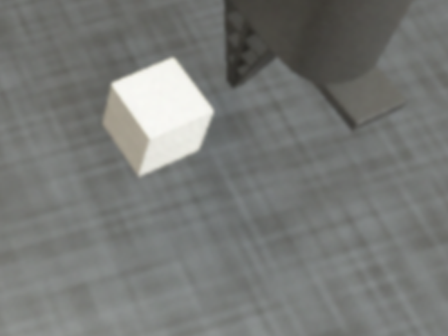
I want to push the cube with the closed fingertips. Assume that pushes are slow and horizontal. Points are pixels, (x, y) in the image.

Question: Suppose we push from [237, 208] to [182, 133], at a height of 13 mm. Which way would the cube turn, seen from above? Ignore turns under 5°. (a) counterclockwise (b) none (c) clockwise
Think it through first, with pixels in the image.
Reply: In the image, it goes mostly up.
The center of mass is at [155, 117].
The push's line passes right of the center of mass.
Pushing up, right of the center of mass, turns it counterclockwise.
Answer: a
